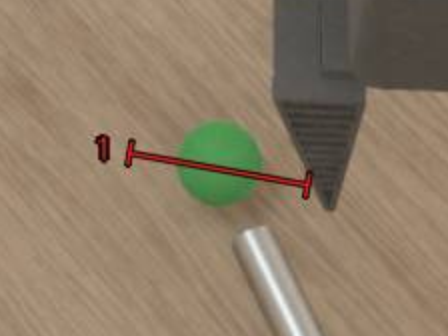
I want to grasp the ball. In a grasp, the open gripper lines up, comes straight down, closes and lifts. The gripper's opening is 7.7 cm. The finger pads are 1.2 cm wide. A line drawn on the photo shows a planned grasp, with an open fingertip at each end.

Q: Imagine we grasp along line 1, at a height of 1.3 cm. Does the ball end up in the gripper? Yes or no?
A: Yes
